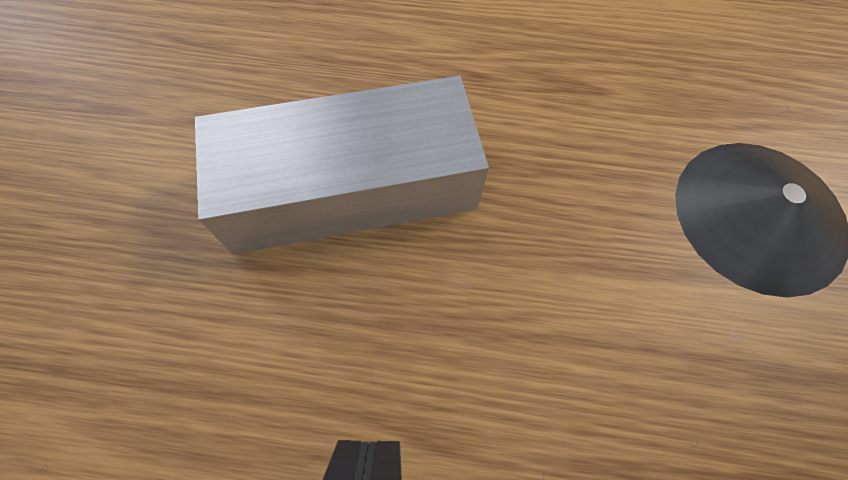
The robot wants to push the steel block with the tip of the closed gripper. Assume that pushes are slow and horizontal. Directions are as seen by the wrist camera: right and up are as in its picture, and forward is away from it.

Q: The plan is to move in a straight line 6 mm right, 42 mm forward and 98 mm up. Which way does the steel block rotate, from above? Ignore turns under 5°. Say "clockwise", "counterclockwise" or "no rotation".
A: counterclockwise

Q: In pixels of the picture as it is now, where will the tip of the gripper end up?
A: (397, 128)

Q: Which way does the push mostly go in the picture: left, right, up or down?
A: up

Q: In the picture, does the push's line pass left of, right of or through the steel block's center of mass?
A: Right of it
